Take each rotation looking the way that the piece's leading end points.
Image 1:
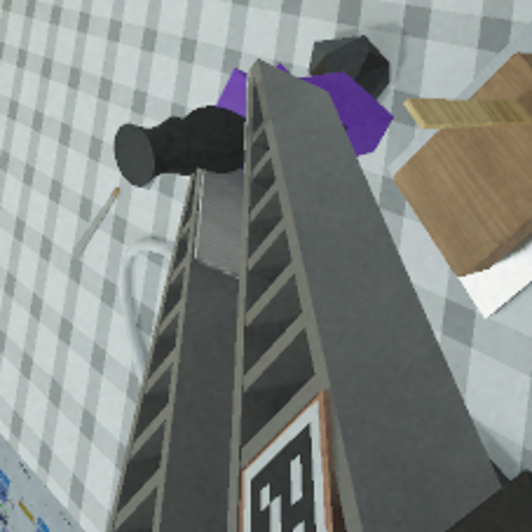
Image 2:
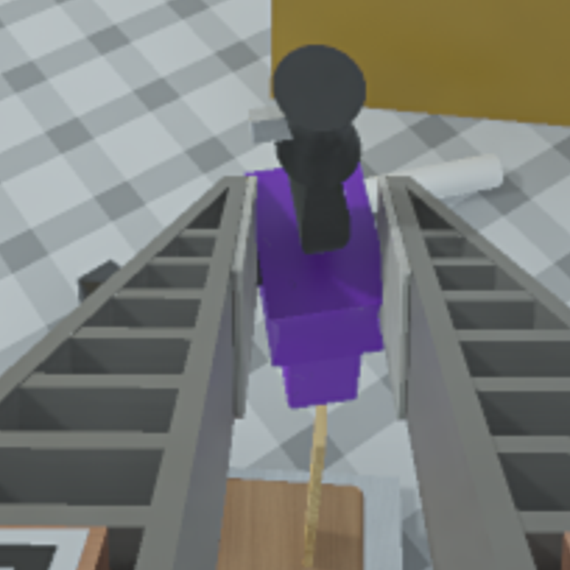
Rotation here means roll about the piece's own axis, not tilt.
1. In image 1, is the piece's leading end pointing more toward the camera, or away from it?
Away

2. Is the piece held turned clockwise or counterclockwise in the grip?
Counterclockwise
